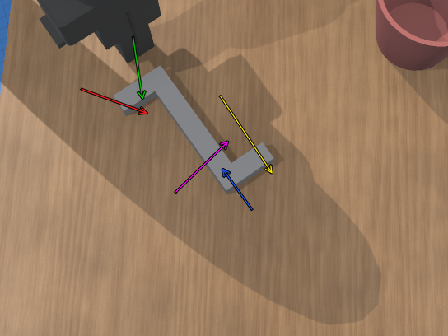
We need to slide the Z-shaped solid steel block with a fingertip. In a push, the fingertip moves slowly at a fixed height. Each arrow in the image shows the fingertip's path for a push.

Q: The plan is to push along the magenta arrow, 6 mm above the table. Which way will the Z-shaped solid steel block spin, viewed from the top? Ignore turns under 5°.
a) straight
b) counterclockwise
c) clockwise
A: b
